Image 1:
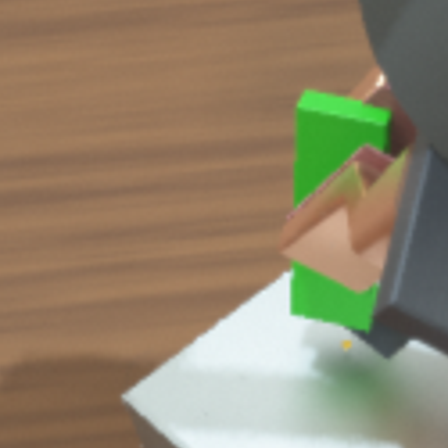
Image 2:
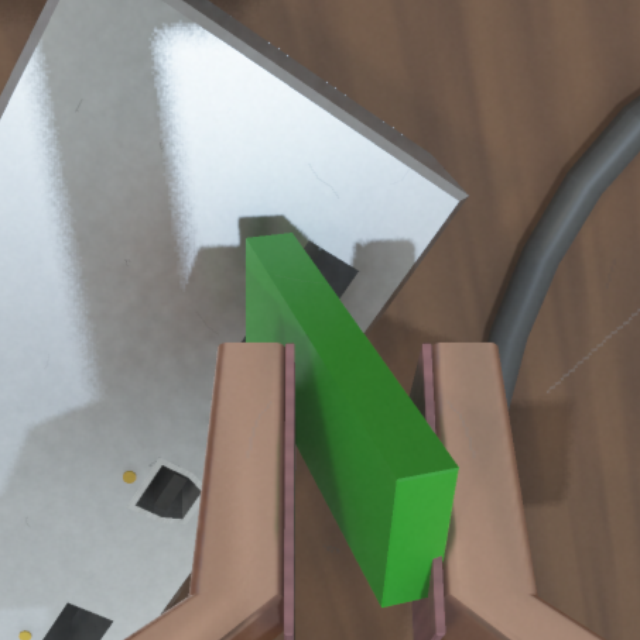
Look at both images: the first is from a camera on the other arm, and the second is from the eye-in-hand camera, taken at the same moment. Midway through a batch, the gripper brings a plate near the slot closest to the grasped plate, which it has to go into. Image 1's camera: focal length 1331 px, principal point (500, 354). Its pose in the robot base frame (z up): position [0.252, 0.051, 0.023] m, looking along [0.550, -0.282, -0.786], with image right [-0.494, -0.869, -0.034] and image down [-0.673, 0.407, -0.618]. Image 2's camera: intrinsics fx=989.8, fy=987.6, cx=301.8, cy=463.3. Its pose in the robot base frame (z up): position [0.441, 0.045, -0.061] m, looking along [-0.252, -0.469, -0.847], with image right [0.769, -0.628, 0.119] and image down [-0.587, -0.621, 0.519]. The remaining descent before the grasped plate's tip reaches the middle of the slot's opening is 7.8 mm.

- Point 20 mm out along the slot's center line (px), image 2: (315, 375)
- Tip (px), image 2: (267, 292)
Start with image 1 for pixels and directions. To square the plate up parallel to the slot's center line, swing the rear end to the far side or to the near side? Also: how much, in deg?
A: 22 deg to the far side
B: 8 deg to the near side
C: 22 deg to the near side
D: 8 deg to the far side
B
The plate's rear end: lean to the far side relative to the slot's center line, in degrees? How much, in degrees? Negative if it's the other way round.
8
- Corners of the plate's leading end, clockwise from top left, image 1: (298, 297), (375, 313), (368, 332), (290, 315)
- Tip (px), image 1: (333, 314)
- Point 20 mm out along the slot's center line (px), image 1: (360, 259)
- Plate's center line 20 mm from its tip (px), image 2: (319, 377)
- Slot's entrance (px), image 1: (371, 325)
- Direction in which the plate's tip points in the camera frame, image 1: [-0.13, 0.74, 0.66]
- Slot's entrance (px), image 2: (296, 310)
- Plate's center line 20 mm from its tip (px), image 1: (337, 234)
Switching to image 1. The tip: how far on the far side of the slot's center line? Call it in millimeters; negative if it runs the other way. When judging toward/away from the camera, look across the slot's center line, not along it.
-2.1
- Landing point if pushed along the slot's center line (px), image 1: (338, 339)
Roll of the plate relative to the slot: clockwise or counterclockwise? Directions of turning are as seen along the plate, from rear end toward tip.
Counterclockwise
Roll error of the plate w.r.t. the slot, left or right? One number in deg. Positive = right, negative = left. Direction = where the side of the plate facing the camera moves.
33
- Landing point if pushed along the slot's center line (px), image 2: (262, 271)
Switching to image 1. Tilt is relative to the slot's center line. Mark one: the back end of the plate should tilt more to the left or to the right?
left
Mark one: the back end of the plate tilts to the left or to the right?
right
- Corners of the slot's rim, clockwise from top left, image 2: (309, 240), (359, 270), (285, 376), (236, 349)
